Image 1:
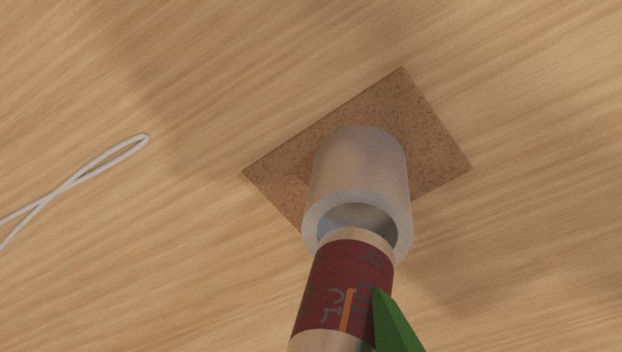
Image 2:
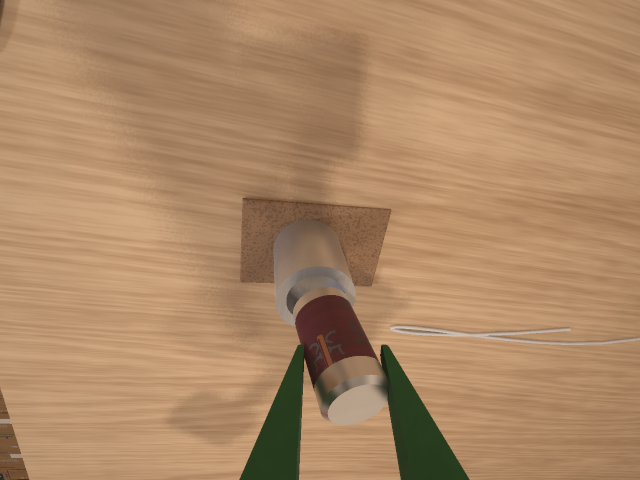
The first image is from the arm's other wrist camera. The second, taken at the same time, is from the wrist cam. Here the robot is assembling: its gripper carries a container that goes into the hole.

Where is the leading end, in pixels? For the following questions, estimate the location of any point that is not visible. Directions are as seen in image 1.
[356, 251]

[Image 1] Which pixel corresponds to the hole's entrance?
[356, 235]

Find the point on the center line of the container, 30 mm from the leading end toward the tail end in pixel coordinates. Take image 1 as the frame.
[340, 330]

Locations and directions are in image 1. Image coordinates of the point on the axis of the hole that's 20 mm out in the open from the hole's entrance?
[354, 278]

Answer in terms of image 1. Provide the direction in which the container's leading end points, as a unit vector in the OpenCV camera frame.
[0.23, -0.60, 0.77]

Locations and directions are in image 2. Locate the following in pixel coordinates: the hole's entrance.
[315, 299]

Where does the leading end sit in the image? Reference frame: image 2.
[319, 306]

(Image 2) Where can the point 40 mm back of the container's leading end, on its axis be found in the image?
[350, 383]

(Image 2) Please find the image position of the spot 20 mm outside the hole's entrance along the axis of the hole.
[321, 331]

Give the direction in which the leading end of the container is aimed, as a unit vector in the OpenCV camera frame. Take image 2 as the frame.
[-0.26, -0.52, 0.81]

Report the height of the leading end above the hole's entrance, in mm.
6.1 mm

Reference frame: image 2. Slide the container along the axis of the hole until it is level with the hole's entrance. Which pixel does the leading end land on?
[318, 297]

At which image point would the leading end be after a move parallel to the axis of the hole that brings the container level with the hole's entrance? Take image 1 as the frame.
[357, 238]

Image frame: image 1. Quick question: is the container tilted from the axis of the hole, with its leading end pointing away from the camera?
no

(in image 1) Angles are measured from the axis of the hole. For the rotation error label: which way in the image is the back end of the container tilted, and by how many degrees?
Left, 7°

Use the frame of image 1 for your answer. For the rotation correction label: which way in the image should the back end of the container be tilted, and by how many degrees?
Right, 7°

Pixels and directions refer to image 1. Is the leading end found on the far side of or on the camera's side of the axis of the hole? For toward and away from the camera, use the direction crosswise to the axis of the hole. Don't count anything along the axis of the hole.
far side

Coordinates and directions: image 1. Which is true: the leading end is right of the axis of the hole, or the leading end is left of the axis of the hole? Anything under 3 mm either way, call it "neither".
neither

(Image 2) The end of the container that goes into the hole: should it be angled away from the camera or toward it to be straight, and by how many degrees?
Away from the camera, 3°

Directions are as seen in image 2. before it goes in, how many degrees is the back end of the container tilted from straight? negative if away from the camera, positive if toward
-3°

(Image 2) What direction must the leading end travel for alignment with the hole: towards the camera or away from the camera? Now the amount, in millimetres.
away, 1.2 mm

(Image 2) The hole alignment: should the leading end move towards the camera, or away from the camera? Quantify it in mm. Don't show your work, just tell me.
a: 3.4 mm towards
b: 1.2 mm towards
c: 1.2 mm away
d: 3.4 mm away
c
